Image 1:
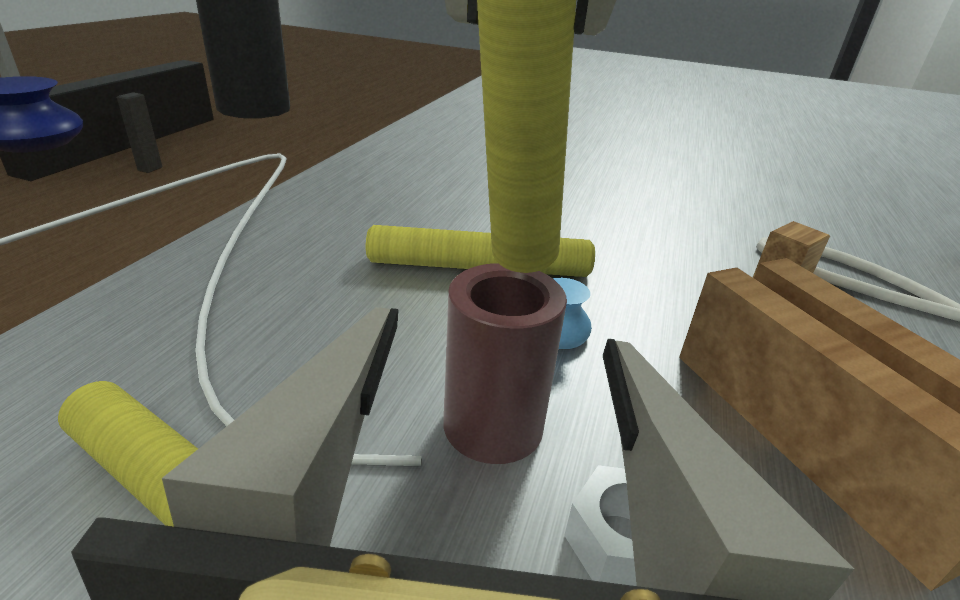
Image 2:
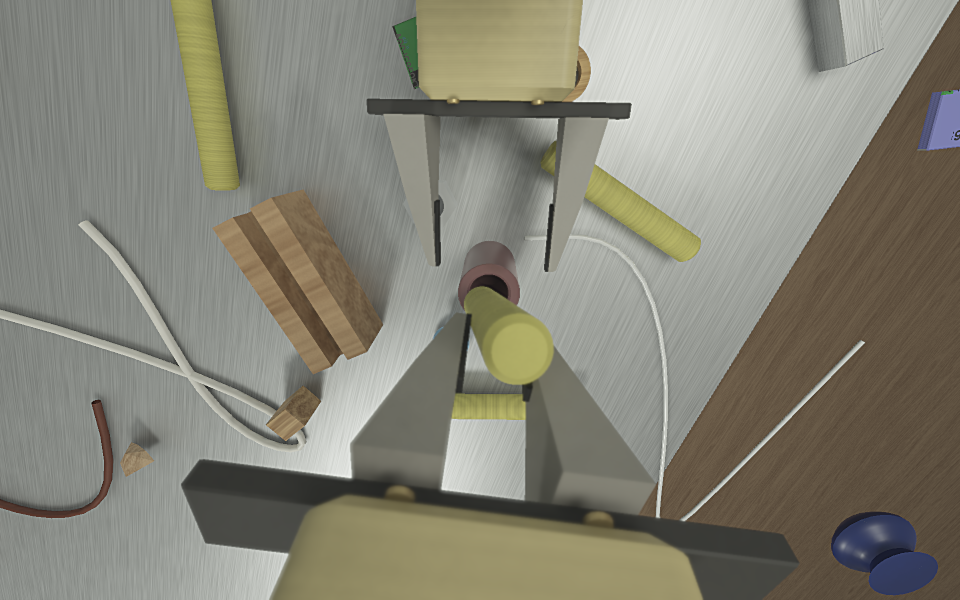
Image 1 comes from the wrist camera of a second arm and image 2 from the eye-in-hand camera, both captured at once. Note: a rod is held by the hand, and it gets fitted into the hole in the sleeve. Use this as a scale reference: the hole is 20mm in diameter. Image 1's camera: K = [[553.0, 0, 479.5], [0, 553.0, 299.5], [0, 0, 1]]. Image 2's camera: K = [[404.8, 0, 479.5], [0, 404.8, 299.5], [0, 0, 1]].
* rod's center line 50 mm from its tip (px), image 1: [526, 64]
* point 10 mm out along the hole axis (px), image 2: [488, 301]
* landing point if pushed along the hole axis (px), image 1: [520, 290]
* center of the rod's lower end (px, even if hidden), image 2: [481, 303]

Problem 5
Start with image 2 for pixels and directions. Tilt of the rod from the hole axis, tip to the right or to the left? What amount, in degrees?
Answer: left, 5.8°

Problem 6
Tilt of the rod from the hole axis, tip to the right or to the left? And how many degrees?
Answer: left, 5.8°
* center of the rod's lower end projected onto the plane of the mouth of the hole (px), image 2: [481, 295]
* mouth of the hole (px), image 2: [488, 293]

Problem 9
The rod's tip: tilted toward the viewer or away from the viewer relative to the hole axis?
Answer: away

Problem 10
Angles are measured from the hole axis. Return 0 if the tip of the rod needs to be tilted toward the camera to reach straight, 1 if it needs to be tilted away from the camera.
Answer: 0
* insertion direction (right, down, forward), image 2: [0.03, -0.36, 0.93]
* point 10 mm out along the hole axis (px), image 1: [511, 259]
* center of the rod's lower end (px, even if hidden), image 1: [525, 254]

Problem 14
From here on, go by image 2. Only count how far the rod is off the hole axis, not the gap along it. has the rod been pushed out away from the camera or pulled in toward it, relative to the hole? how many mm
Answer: pushed out away from the camera, 1.2 mm

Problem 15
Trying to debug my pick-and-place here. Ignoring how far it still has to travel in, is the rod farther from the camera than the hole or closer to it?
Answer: Farther
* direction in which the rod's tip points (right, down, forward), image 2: [-0.08, -0.10, 0.99]
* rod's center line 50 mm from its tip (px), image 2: [493, 318]
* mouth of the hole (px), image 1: [507, 291]
